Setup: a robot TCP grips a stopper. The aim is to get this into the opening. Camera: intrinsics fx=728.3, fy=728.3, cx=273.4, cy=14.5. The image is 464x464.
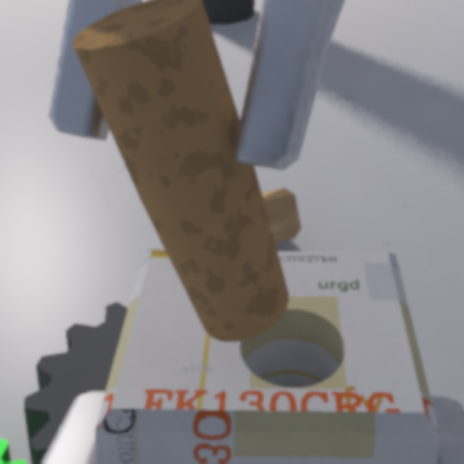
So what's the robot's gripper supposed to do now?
Swing the stopper's tail end 17° to the right, pivoting on its tip. Shift the stopper 5.2 mm to the right and 3.2 mm further from the camera. Then push it straight in.

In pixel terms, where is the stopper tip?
(245, 307)

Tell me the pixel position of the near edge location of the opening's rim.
(293, 387)

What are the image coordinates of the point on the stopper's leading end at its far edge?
(247, 277)

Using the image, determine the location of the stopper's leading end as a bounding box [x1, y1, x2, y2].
[202, 275, 288, 341]

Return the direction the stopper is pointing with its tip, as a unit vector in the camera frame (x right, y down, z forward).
[0.29, 0.91, 0.30]

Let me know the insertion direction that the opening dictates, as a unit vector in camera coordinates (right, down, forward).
[-0.01, 0.95, 0.32]

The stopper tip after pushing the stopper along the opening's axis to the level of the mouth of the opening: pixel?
(245, 366)
